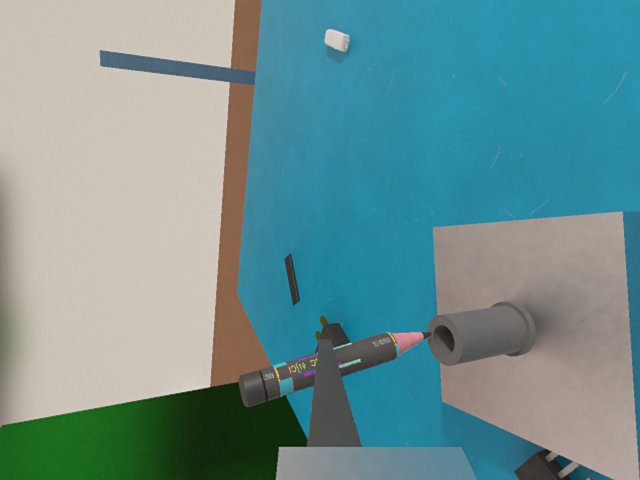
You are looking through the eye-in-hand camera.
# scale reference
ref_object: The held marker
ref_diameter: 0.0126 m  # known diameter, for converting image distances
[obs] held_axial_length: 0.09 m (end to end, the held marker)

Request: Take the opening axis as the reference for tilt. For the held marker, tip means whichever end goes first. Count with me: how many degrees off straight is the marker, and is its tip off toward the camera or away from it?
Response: 8.2 degrees, toward the camera.
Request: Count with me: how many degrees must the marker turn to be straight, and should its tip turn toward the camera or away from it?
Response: 8.2 degrees, away from the camera.
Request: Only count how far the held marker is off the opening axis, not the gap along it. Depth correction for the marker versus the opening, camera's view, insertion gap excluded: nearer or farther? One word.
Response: nearer
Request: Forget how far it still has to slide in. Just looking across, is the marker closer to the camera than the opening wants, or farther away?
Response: farther away
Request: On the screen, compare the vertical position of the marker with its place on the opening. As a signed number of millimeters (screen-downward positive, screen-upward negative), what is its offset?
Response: -3.9 mm
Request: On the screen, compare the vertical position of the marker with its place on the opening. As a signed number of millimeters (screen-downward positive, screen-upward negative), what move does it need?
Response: +3.9 mm
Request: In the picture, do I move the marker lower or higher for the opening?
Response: Move it lower in the picture.
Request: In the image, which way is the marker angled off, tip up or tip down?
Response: Tip up
